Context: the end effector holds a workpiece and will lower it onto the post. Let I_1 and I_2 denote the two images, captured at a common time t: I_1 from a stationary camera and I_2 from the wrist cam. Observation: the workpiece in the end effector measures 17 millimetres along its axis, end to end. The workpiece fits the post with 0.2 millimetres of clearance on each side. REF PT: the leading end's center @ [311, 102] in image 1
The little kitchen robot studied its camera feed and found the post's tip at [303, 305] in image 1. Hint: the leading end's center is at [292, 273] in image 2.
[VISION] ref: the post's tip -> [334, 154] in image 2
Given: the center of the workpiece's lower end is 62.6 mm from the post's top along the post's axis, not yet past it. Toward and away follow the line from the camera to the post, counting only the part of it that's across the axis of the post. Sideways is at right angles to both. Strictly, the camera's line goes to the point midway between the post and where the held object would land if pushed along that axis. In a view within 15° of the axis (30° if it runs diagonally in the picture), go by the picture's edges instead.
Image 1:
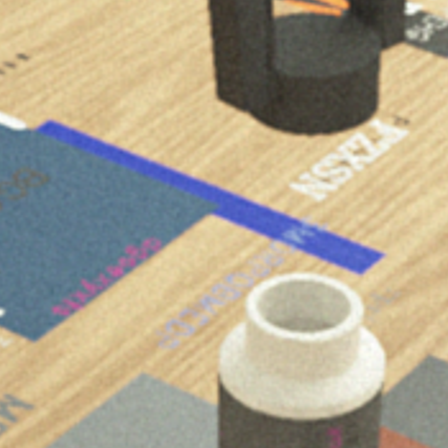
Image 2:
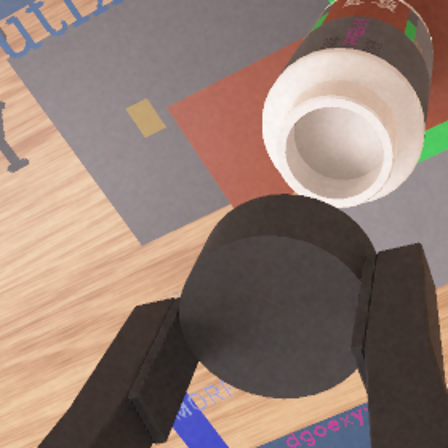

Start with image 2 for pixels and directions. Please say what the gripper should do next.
It's lined up and straight, so slide it straight on.
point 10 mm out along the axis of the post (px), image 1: [305, 275]
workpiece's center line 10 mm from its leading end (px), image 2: [283, 300]
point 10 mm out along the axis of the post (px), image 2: [329, 168]
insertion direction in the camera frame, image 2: [0.02, -0.42, 0.91]
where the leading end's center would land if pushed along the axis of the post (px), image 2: [335, 154]
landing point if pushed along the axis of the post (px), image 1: [303, 305]
